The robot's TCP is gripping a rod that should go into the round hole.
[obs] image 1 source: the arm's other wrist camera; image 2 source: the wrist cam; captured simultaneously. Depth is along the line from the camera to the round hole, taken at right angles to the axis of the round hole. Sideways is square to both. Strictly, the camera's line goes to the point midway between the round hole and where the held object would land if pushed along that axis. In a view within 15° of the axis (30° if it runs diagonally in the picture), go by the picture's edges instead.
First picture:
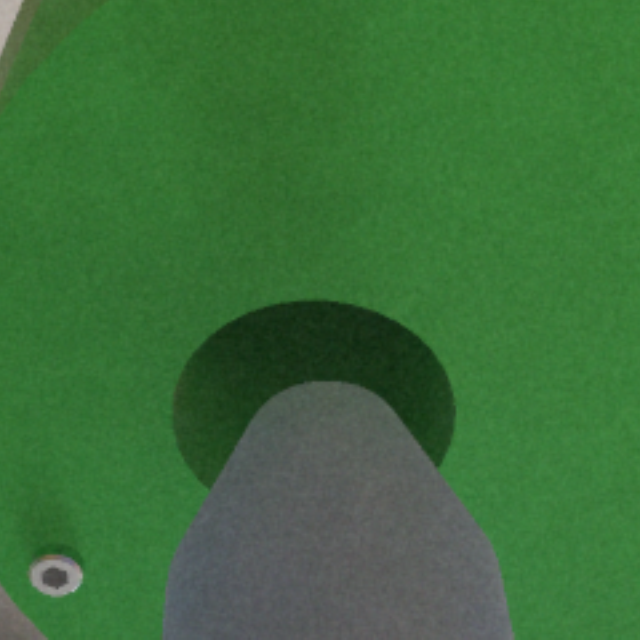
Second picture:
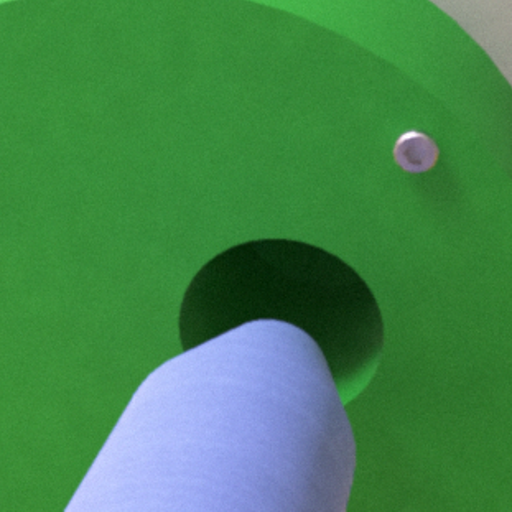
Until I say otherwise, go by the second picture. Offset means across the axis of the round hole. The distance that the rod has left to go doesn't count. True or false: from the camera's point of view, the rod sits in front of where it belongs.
False
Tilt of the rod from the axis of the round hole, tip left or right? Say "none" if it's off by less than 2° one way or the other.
none
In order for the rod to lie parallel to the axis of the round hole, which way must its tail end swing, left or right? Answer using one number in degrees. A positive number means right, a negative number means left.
1
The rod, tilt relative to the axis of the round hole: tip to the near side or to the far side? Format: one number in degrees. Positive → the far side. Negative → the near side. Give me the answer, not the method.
0
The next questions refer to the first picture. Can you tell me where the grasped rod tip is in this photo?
(325, 443)
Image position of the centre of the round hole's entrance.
(313, 417)
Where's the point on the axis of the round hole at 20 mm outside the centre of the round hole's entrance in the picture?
(317, 569)
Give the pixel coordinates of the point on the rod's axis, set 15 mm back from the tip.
(332, 564)
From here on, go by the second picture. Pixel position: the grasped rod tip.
(271, 370)
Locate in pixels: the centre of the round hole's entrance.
(281, 332)
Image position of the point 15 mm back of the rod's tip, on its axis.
(245, 434)
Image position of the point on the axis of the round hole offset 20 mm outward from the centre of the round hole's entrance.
(251, 413)
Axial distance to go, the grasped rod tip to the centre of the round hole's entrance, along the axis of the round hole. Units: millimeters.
6 mm
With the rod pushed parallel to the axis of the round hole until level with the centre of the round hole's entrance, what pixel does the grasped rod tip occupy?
(280, 346)
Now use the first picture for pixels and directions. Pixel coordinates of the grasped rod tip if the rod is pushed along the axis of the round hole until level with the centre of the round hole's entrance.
(323, 401)
